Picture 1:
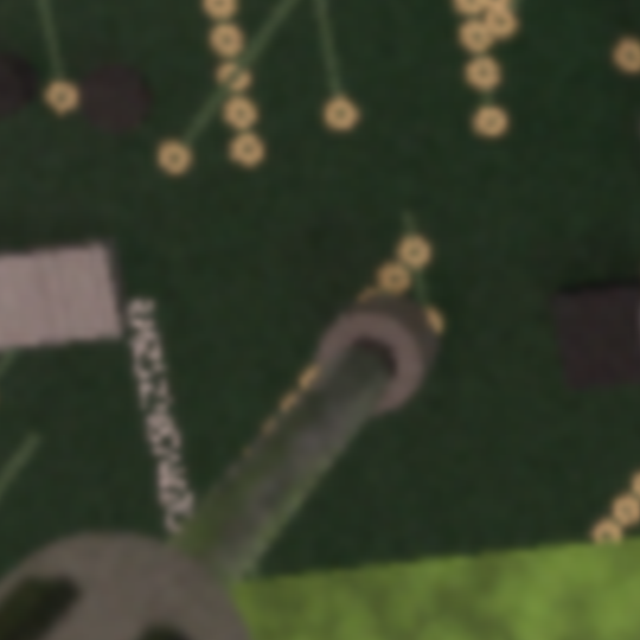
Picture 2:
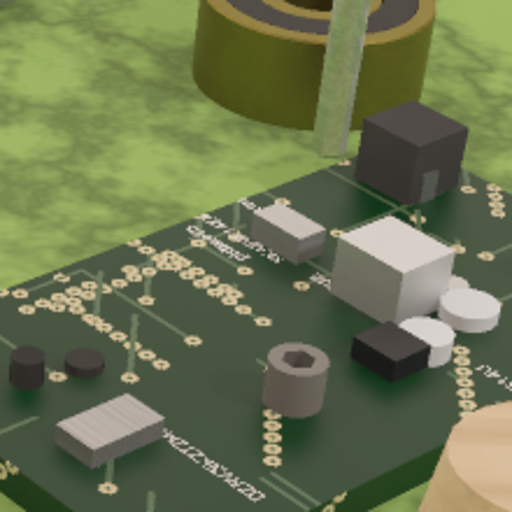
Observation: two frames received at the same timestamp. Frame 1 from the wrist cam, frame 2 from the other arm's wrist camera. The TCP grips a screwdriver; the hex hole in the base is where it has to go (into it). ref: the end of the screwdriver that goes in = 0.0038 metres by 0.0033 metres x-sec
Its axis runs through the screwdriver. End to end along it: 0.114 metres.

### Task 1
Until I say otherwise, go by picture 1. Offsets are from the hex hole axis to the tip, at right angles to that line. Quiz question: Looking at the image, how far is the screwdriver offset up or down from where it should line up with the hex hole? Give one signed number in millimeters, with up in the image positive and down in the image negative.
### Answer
+5.5 mm
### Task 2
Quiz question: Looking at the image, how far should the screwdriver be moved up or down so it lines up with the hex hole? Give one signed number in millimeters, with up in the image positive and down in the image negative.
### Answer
-5.5 mm
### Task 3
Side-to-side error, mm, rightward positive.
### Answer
4.7 mm
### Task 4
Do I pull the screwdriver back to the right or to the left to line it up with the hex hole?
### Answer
left
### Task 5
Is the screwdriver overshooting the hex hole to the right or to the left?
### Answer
right
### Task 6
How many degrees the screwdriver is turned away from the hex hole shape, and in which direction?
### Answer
11° clockwise
